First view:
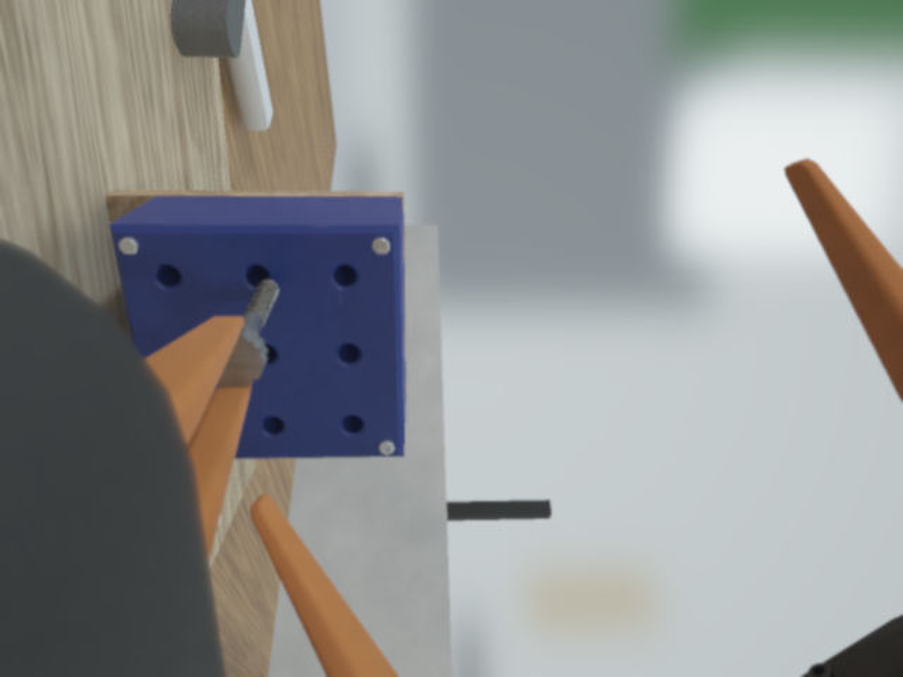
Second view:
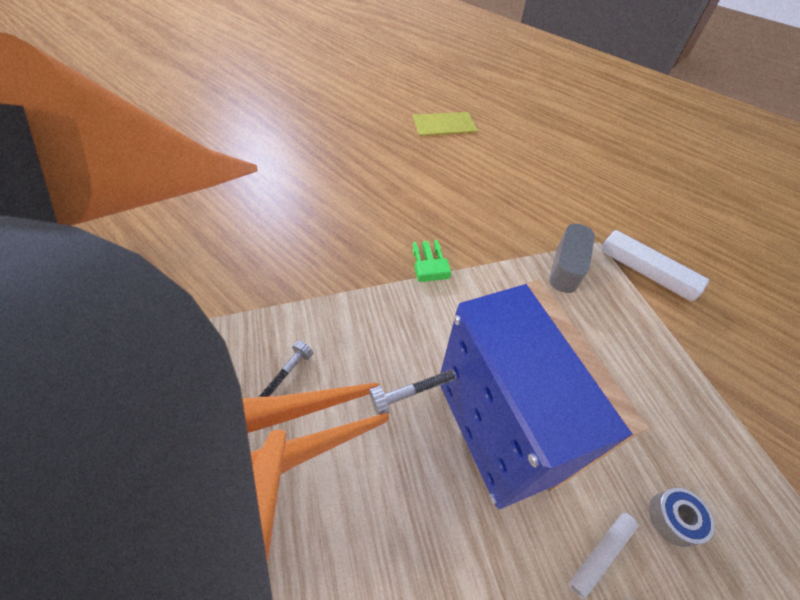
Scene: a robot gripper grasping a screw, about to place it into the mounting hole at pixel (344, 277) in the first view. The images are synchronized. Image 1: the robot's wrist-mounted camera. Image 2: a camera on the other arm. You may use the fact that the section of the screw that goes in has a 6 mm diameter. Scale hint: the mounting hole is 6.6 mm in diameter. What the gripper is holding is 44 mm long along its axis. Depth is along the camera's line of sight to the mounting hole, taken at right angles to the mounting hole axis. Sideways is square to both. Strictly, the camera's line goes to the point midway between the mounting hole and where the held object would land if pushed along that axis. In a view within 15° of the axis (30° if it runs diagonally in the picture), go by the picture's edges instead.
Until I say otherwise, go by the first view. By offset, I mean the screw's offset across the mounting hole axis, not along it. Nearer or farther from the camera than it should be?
farther
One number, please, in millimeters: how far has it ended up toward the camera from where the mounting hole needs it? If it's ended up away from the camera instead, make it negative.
-12 mm
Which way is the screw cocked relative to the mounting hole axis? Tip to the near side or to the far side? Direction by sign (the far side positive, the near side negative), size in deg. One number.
-2
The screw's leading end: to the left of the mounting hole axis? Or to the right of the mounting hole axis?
left
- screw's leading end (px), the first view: (268, 289)
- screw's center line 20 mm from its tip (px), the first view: (253, 318)
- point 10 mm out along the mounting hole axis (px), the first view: (341, 288)
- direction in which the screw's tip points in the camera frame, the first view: [-0.05, -0.43, 0.90]
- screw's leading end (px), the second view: (453, 374)
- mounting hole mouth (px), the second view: (463, 347)
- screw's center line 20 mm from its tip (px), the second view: (418, 387)
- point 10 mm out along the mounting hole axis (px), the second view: (444, 353)
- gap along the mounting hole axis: 3 mm
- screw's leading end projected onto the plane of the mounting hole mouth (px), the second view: (458, 372)
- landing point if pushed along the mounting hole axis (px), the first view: (271, 285)
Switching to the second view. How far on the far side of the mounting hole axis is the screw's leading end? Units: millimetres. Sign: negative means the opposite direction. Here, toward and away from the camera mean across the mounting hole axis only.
19
